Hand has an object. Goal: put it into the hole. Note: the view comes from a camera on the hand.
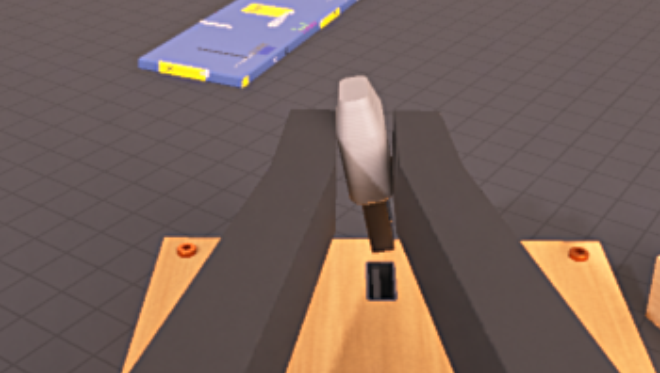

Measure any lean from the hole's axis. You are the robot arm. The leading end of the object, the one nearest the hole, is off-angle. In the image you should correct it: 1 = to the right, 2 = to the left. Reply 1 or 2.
2
